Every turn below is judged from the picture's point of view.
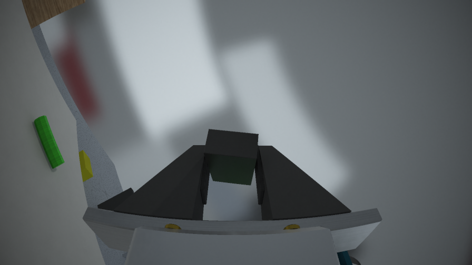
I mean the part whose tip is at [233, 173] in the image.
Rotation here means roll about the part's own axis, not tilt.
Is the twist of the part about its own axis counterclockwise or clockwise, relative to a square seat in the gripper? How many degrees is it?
clockwise, 7.1°

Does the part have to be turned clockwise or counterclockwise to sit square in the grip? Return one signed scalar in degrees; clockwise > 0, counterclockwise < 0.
-7.1
